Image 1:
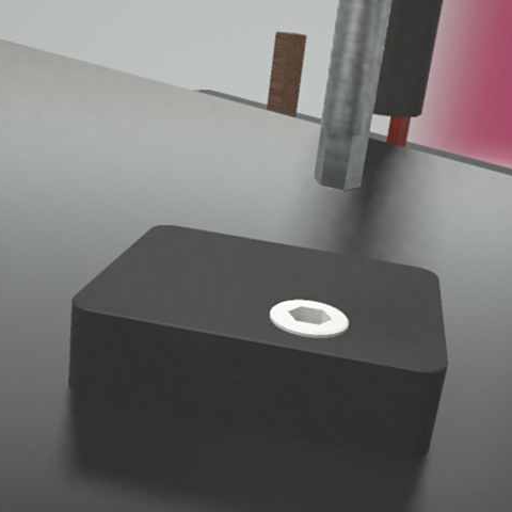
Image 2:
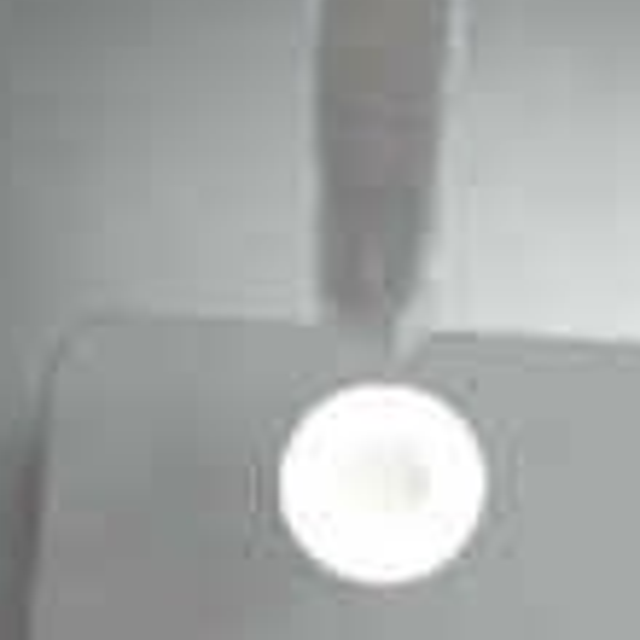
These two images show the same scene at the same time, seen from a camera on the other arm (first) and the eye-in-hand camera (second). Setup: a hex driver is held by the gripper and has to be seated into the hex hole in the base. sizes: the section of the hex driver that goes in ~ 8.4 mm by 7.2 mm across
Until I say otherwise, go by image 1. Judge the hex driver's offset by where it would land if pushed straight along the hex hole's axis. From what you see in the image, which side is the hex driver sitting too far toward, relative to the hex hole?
The right

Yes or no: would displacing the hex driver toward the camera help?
No

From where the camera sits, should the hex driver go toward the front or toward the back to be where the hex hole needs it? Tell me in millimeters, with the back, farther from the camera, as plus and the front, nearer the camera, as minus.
+4.2 mm

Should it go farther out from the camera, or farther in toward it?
Farther out from the camera, 4.2 mm.

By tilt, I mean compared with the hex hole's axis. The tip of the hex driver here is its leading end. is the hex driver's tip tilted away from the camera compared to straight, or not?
yes

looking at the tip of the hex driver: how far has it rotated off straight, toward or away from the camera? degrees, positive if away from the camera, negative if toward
+5°

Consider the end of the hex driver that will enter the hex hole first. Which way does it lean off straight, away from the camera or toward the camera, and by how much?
Away from the camera, 5°

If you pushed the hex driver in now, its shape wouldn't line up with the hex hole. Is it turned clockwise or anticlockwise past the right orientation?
It's turned clockwise past it.

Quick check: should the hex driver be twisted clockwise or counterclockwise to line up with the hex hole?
counterclockwise
